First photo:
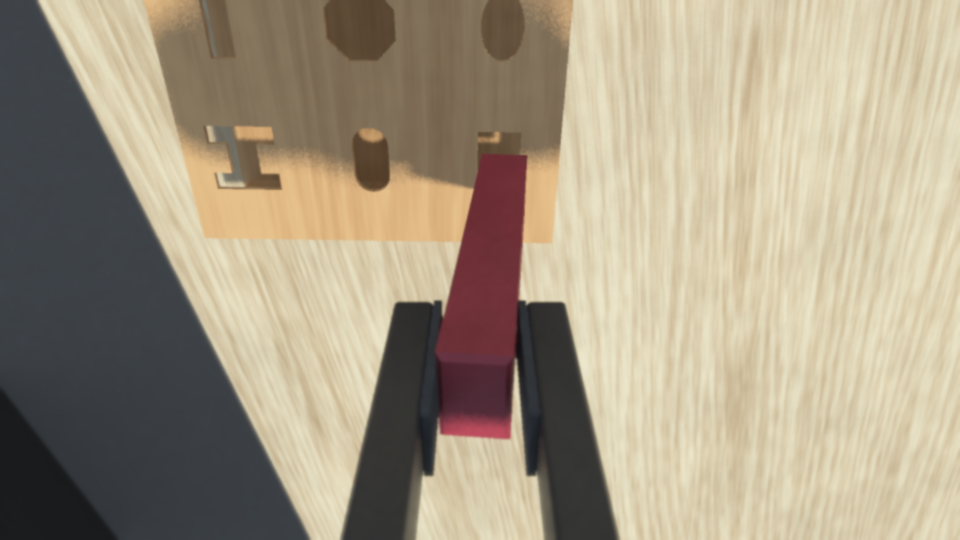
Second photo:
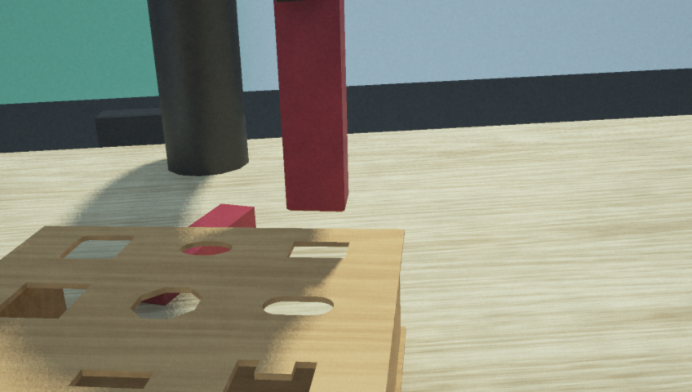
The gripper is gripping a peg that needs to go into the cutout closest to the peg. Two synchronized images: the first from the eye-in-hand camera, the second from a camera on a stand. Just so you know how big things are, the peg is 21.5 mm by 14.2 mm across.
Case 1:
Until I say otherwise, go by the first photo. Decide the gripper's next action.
Swing the peg's back end 5° right, pivoting on its tip. Shift the peg 1.4 mm left and 0.6 mm to the near side. Then slide it straight in.
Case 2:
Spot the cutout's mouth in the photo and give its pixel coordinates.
(498, 162)
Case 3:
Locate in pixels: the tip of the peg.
(504, 184)
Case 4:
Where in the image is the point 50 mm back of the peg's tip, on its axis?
(492, 267)
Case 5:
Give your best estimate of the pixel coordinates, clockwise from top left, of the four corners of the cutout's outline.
(477, 131), (521, 132), (518, 192), (477, 191)
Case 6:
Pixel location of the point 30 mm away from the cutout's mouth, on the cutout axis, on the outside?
(500, 198)
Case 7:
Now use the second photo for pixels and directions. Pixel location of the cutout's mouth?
(318, 249)
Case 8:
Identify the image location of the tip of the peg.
(318, 204)
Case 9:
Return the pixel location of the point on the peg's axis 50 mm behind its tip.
(312, 73)
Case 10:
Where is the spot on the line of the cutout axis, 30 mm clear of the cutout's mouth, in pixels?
(314, 174)
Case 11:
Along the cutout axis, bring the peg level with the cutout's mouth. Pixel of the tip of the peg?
(320, 247)
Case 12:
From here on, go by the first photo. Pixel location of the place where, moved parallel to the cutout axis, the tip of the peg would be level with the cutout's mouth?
(502, 164)
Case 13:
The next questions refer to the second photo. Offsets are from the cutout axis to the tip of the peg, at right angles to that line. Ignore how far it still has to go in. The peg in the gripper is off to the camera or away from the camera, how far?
Away from the camera, 1.4 mm.
